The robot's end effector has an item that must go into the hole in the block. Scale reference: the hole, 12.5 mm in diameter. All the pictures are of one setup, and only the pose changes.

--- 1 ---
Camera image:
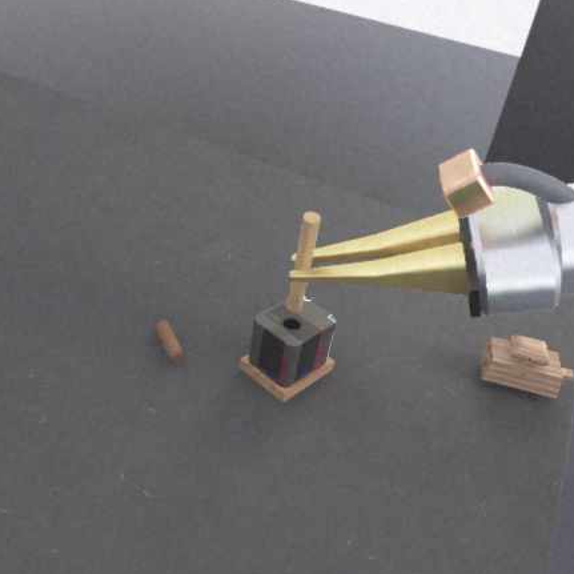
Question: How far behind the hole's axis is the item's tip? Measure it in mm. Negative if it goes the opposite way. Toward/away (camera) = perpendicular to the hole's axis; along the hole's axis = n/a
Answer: 6.3
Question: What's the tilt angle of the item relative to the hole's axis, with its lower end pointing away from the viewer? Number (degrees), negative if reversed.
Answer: 9
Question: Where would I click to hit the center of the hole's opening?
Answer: (291, 323)
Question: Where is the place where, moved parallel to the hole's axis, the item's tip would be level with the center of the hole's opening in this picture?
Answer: (292, 318)

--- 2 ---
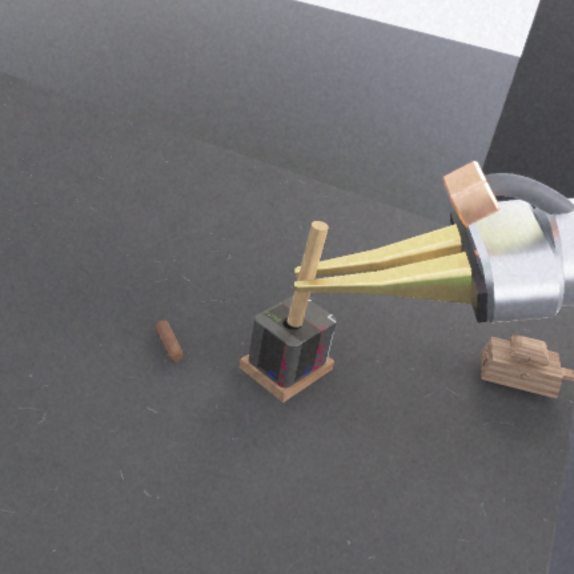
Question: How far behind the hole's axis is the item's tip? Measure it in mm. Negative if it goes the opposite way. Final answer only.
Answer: -0.3
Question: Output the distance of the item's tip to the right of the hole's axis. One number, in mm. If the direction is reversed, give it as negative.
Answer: 1.9
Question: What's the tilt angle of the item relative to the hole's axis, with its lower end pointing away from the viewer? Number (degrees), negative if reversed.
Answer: 1
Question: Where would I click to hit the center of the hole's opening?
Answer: (291, 323)
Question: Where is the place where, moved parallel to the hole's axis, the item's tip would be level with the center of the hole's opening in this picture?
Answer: (294, 324)

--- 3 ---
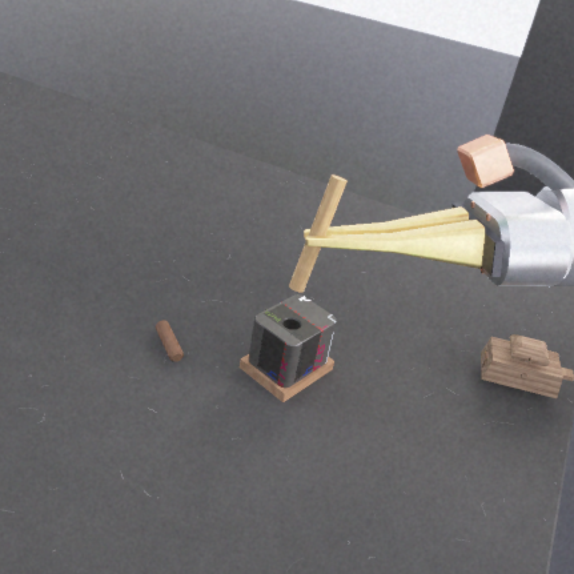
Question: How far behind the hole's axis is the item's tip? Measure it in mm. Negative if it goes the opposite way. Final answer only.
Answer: 1.5
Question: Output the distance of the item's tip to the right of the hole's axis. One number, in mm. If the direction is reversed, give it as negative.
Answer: -1.5
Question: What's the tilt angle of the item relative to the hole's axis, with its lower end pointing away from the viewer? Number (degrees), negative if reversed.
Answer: -16
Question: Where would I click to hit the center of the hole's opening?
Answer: (291, 323)
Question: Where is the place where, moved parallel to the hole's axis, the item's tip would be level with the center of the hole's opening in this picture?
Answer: (290, 321)

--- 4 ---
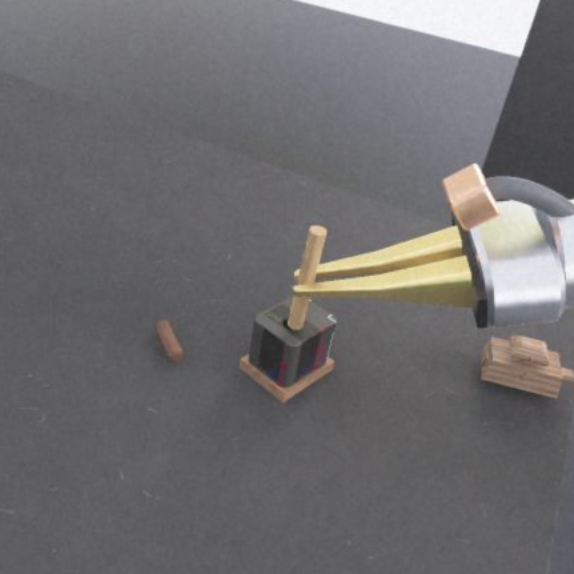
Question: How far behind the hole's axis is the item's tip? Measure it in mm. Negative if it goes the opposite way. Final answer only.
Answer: -2.8
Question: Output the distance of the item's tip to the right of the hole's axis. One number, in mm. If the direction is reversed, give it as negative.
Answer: 2.5
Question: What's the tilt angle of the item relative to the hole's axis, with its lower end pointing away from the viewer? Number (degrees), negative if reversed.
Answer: 3
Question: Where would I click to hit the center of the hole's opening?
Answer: (291, 323)
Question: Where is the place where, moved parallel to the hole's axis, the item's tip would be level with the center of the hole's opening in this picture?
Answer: (294, 326)

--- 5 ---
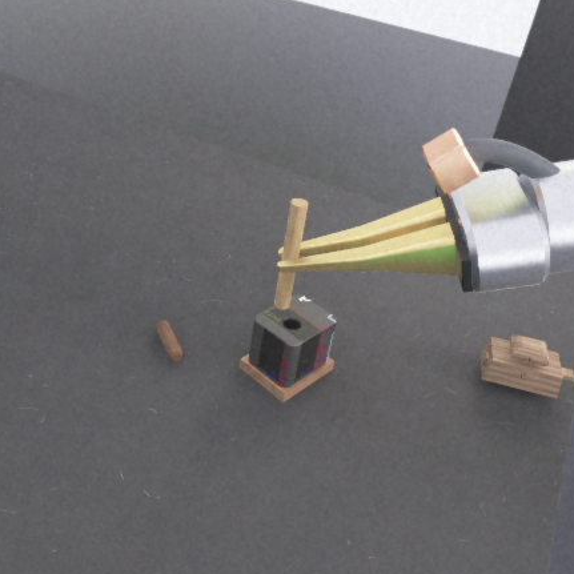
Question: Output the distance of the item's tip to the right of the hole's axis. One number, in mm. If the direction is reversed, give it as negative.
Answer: -9.4
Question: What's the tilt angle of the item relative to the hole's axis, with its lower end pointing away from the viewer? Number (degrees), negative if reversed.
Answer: 0
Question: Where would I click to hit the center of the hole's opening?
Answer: (291, 323)
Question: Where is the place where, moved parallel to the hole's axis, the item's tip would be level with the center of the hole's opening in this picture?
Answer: (278, 321)

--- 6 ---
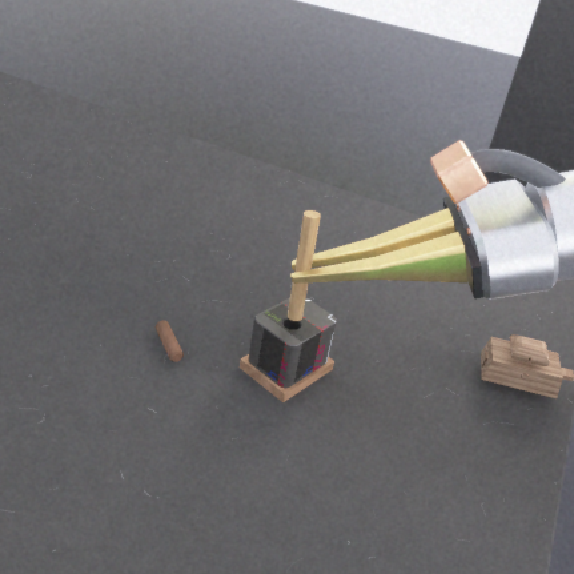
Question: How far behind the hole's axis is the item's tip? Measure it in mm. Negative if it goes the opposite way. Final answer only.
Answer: 2.1
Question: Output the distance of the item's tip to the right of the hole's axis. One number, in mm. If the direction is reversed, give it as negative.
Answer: 1.2
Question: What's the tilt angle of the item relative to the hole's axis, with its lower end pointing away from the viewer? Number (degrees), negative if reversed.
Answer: -3
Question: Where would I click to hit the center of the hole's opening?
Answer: (291, 323)
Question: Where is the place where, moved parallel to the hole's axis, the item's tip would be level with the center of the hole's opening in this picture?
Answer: (293, 321)

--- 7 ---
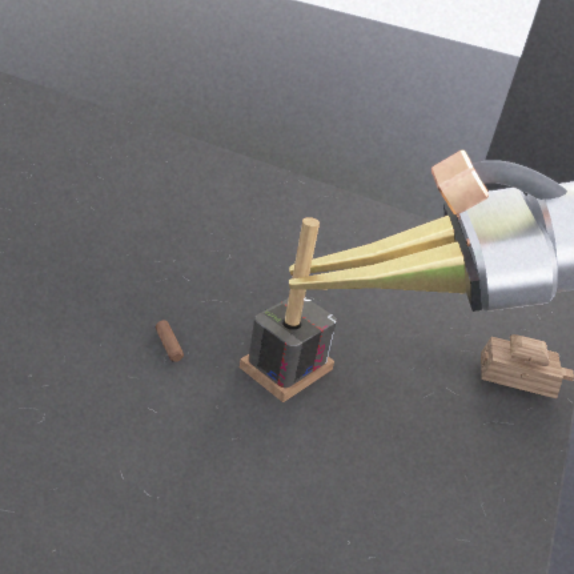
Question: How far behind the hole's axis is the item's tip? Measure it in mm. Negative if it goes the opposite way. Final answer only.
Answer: 0.0
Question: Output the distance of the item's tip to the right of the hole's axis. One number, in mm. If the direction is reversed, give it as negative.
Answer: 0.0
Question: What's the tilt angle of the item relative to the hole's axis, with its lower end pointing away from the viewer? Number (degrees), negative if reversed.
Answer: 0
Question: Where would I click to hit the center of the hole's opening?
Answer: (291, 323)
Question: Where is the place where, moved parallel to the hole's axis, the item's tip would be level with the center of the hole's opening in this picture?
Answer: (291, 323)
